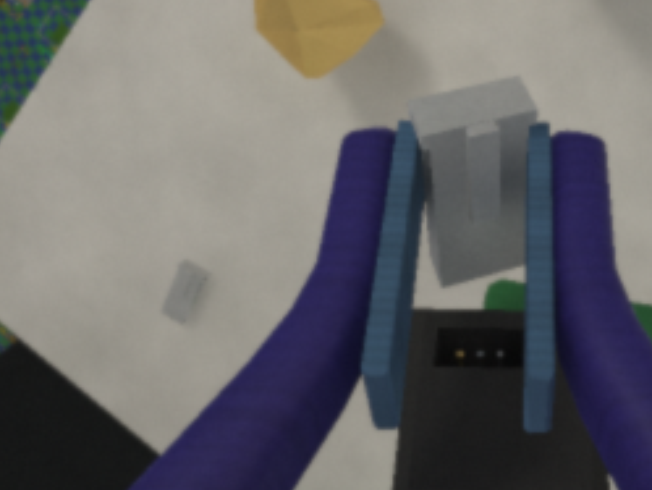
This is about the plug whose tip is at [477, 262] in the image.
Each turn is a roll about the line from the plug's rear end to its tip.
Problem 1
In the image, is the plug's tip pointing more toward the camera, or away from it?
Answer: Away
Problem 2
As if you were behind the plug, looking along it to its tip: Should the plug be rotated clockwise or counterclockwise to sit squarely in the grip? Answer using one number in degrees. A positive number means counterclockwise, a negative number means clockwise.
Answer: -20
